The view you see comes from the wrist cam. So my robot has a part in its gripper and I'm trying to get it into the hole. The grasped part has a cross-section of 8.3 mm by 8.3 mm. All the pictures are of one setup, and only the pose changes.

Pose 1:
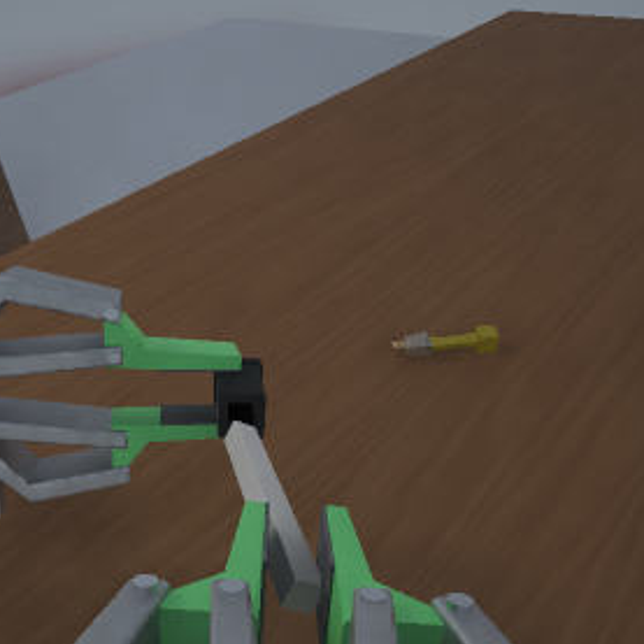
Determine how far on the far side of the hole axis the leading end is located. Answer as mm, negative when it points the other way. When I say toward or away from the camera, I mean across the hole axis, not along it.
1.0
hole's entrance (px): [241, 416]
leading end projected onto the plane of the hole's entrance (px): [238, 419]
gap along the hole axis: 14.7 mm

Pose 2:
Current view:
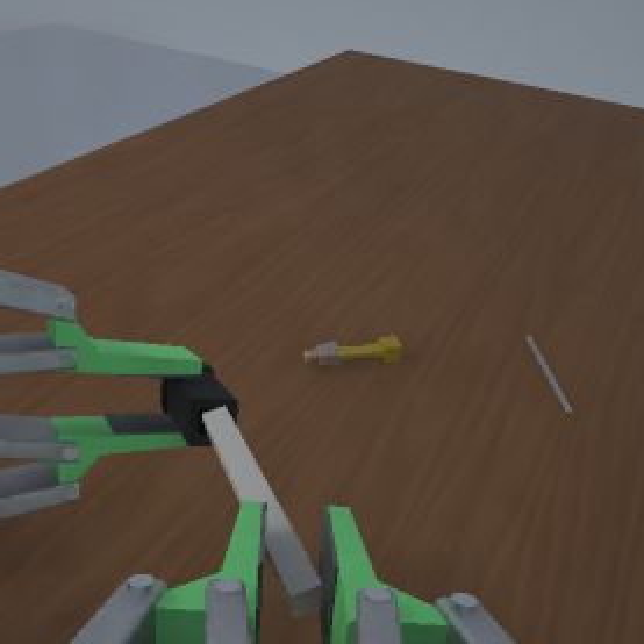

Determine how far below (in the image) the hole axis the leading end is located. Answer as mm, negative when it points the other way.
-2.7
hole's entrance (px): [212, 423]
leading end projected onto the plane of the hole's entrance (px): [212, 415]
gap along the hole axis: 5.2 mm

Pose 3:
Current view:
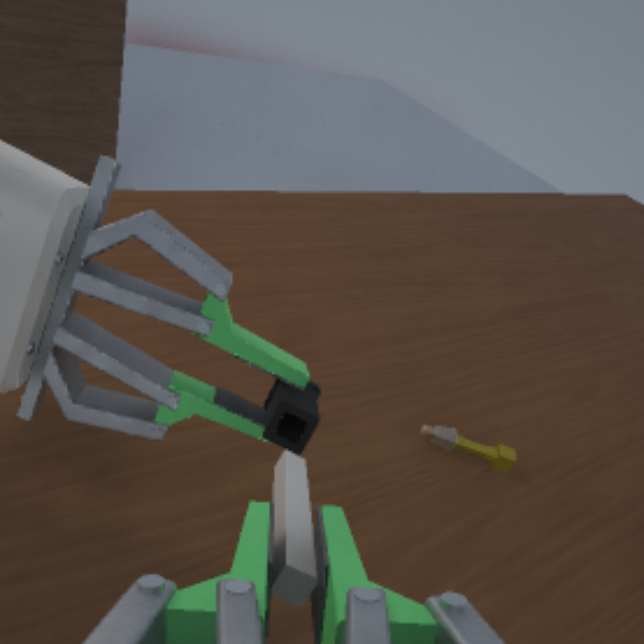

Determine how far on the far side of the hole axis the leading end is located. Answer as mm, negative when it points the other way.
4.8
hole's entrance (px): [290, 428]
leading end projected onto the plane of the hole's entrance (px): [290, 440]

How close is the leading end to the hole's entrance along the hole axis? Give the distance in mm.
Hard to tell from this far: about 9 to 34 mm. A closer look would settle it.

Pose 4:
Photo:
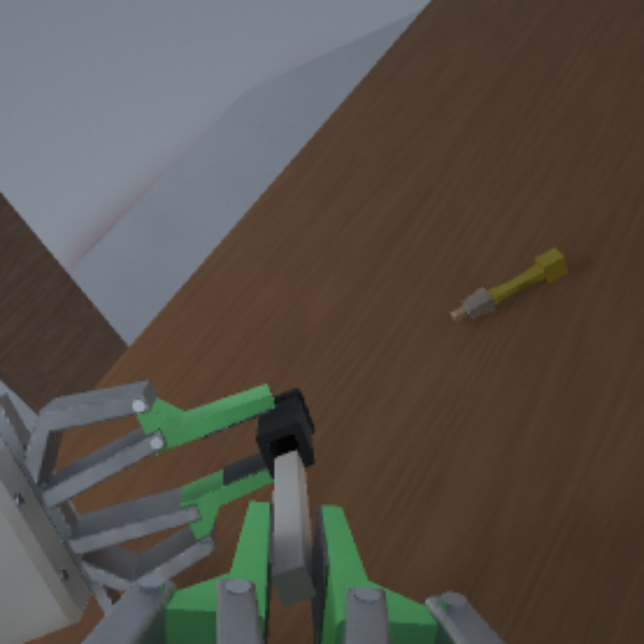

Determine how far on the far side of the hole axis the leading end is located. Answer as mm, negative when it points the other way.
3.5
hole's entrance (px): [285, 450]
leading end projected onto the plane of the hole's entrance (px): [289, 460]

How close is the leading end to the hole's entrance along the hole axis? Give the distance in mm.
Hard to tell from this far: about 0 to 13 mm. A closer look would settle it.

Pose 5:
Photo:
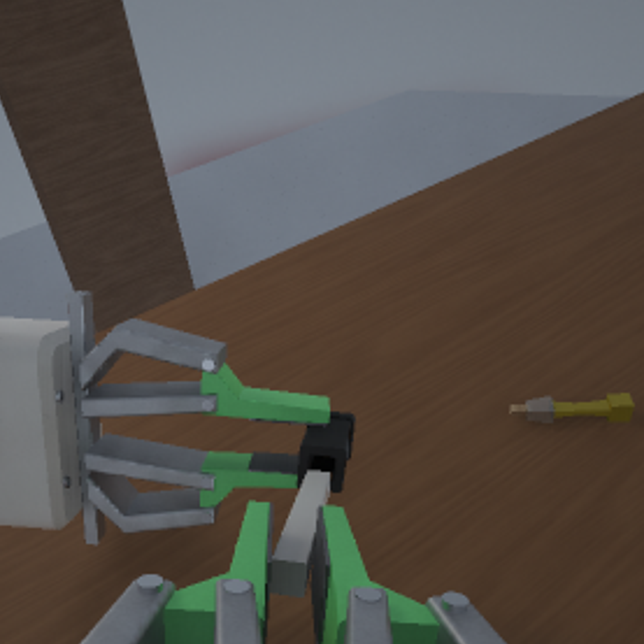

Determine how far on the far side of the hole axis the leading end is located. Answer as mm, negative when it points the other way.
2.0
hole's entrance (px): [321, 469]
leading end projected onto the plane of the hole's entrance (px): [320, 474]
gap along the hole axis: 8.6 mm

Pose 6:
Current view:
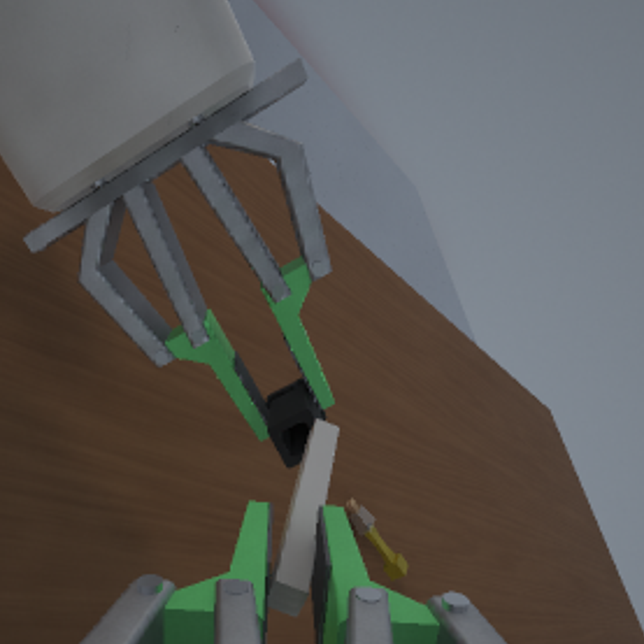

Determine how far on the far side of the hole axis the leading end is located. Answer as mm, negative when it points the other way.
-3.2
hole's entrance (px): [298, 439]
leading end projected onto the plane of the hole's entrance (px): [322, 426]

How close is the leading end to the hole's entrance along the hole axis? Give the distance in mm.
Hard to tell from this far: about 0 to 15 mm. A closer look would settle it.

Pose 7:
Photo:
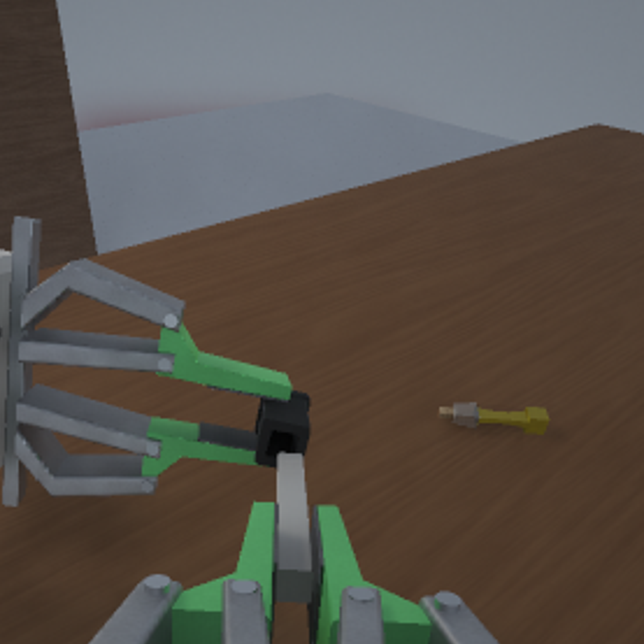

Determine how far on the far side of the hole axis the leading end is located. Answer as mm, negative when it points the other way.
6.4
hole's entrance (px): [282, 446]
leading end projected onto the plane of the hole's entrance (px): [289, 463]

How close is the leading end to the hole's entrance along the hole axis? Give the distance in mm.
Hard to tell from this far: about 0 to 9 mm. A closer look would settle it.

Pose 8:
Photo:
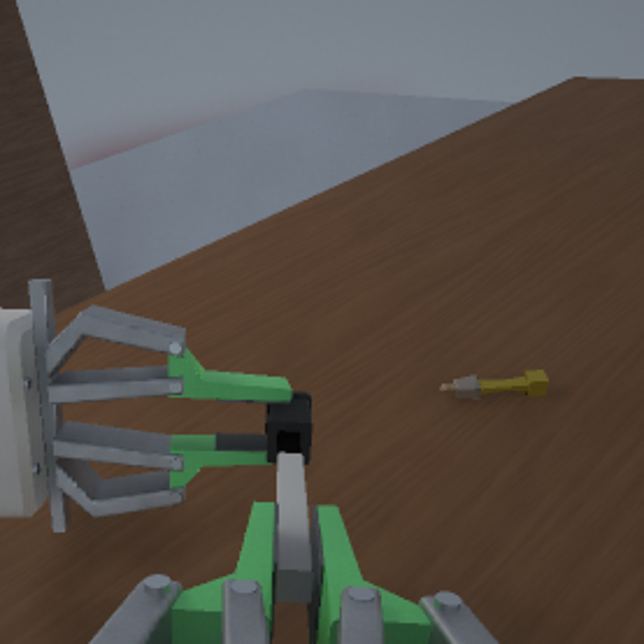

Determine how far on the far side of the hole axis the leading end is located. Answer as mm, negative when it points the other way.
0.0
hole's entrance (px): [289, 443]
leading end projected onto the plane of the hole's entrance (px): [289, 443]

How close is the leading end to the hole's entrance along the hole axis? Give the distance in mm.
Hard to tell from this far: about 8 to 33 mm. A closer look would settle it.
